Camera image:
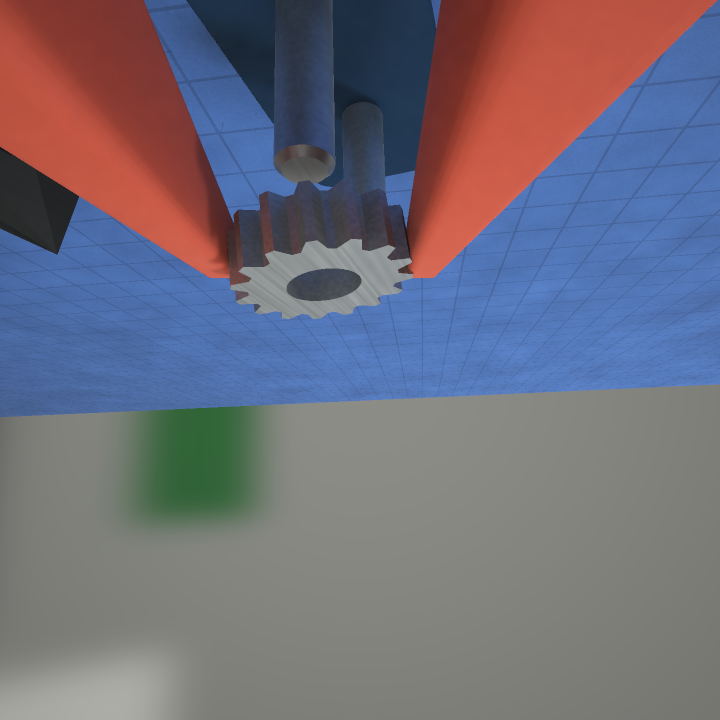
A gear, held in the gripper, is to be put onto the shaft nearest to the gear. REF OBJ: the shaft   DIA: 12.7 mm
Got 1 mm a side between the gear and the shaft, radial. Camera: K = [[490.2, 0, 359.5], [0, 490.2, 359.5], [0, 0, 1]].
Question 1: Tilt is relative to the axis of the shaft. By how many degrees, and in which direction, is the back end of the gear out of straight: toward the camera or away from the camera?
3°, toward the camera
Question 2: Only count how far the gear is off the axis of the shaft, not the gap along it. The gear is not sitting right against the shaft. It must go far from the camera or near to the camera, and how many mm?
Near to the camera, by 0.8 mm.
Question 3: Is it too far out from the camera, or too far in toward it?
Too far out from the camera, 0.8 mm.
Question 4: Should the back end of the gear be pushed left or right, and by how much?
Left, 6°
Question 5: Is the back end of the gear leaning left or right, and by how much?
Right, 6°
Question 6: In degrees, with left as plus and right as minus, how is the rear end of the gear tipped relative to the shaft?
-6°
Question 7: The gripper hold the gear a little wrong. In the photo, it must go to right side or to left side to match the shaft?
Left side
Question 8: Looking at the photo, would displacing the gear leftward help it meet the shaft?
Yes
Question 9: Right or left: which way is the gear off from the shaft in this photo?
It's off to the right.
